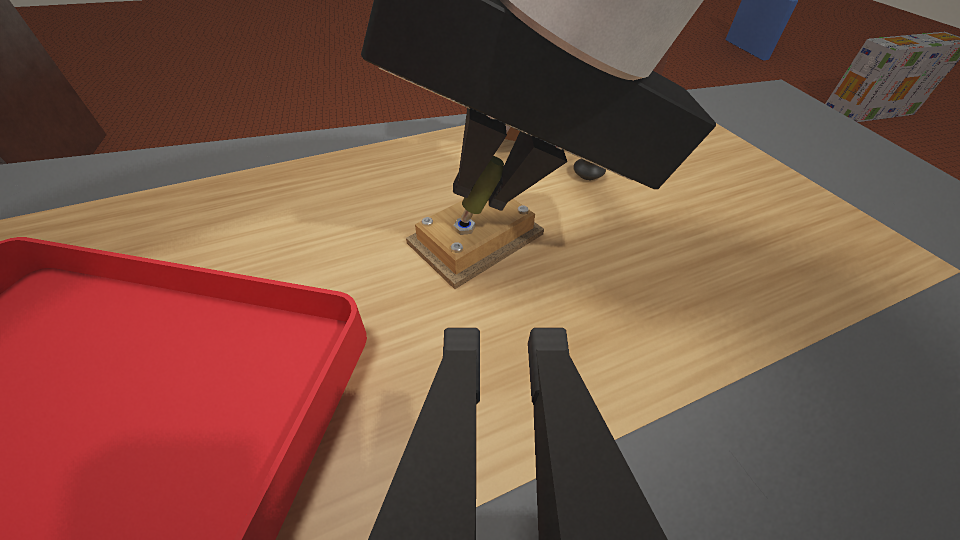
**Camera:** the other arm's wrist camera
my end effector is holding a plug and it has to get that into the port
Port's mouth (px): [464, 223]
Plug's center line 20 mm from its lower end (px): [478, 194]
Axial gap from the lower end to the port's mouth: 2.1 mm
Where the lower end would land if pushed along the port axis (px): [464, 223]
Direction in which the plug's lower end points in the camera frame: [-0.42, 0.64, 0.64]

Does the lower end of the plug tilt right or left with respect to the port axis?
Left

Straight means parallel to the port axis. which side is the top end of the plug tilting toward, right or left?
right

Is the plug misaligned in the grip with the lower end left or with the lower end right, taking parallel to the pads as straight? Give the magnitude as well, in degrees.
0°
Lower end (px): [464, 220]
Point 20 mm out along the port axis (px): [463, 195]
